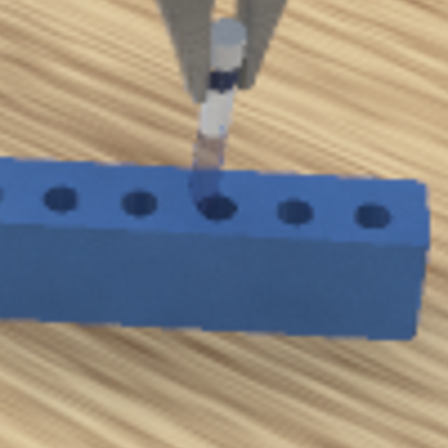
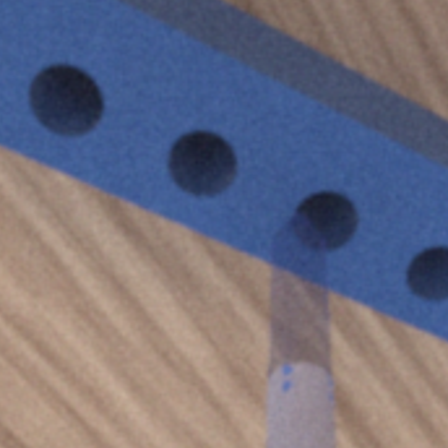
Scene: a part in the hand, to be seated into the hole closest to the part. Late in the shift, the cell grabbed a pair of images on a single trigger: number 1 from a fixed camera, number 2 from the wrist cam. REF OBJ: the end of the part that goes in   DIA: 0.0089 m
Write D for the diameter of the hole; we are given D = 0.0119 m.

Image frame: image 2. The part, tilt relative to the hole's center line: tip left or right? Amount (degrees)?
right, 3°
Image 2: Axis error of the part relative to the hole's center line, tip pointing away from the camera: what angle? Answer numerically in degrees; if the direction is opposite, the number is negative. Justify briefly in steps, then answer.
If it were straight, the part would be seen about 25° from end-on
It's seen about 35° from end-on
Its rear end leans 35 - 25 = 10° away from the camera, so its tip points towards the camera
So: -10
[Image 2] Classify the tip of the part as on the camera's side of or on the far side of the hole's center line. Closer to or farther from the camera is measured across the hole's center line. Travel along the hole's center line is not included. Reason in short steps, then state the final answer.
Image 2: tip at (298, 217), hole at (325, 221)
Image 1: tip at (201, 208), hole at (217, 207)
Let g be the gap along the axis, d the offset away from image 2's camera, and s the offset to the right in image 2
s ≈ -4.6 mm
In image 2 it looks -1.6 mm out along the axis: 0.43 g + 0.9 d + 0.03 s = -1.6
In image 1 it looks -0.4 mm out along the axis: 0.75 g - 0.54 d + 0.39 s = -0.4
Solving: g = 0.5 mm, d = -1.9 mm
So: camera's side
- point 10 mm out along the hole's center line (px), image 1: (218, 183)
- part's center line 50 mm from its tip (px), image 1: (217, 102)
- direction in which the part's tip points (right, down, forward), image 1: [-0.10, 0.62, 0.78]
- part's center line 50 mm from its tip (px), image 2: (301, 445)
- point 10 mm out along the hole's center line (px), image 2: (330, 247)
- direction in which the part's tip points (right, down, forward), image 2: [0.00, -0.68, 0.74]
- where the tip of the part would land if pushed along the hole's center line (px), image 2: (298, 216)
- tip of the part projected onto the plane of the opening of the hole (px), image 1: (201, 209)
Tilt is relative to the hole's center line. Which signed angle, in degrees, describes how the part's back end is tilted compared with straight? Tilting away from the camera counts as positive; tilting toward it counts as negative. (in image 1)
-10°
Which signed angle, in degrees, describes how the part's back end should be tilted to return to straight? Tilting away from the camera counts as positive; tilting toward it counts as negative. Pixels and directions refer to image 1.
+10°
